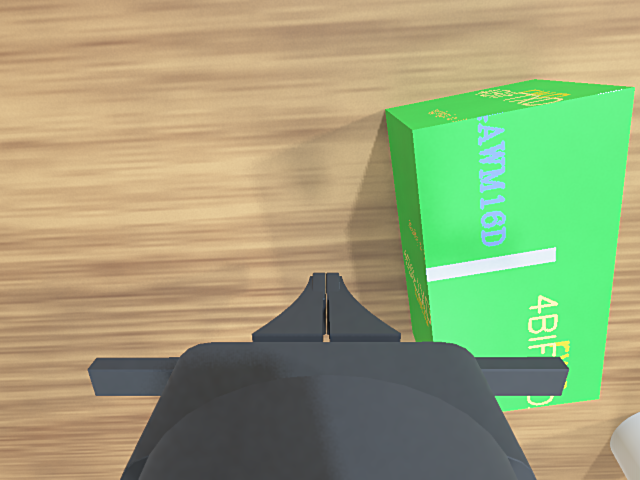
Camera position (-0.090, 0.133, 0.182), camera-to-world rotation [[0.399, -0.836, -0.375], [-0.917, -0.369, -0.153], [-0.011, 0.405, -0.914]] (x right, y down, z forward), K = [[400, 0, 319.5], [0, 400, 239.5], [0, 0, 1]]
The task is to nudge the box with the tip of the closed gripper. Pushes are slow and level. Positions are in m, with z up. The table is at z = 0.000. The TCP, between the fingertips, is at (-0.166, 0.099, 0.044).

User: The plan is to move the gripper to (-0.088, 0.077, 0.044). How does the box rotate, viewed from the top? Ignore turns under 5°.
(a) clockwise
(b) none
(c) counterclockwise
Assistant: a

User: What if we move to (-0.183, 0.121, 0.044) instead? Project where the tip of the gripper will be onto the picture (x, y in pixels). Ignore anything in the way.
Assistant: (261, 304)

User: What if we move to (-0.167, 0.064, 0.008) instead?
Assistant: (389, 279)

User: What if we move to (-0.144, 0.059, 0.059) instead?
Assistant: (451, 302)

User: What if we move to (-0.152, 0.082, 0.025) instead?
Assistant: (374, 256)

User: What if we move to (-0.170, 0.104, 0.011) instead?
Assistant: (312, 257)

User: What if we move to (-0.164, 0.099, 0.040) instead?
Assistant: (327, 280)
